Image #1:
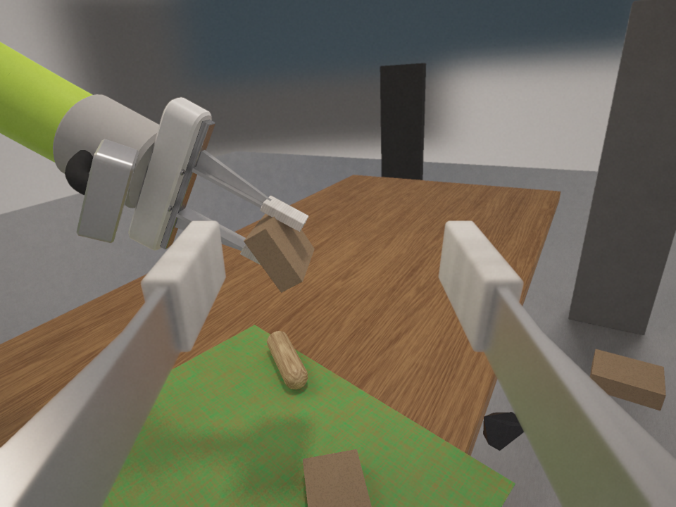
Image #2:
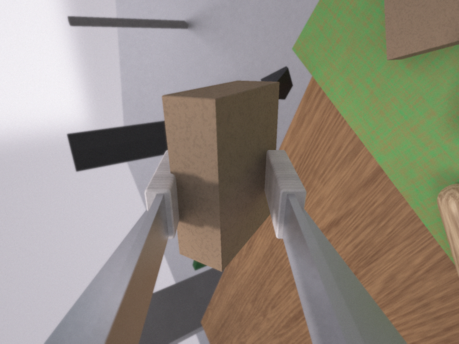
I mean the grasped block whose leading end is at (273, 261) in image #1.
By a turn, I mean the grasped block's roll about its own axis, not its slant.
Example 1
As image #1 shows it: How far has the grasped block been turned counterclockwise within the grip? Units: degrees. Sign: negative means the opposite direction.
-31
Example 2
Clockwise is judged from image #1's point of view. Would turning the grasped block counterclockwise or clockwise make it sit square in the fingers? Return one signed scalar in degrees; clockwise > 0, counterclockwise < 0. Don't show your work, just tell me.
-31
